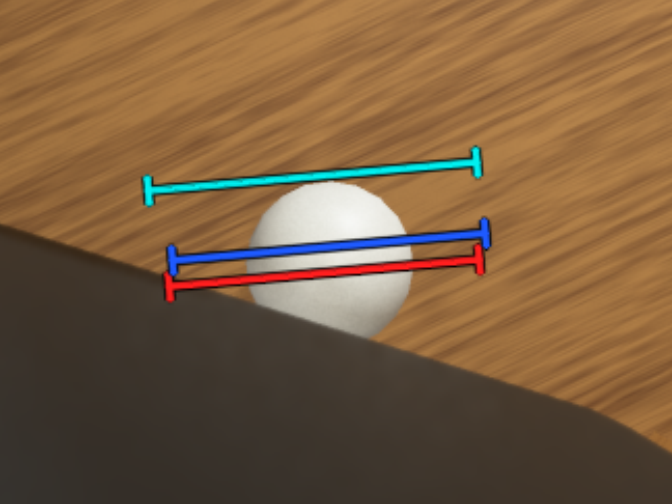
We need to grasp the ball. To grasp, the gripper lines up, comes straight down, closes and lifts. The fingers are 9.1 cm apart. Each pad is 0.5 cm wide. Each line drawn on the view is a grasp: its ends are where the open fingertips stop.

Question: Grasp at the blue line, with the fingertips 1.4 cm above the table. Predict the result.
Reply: It's held firmly, and lifts cleanly.
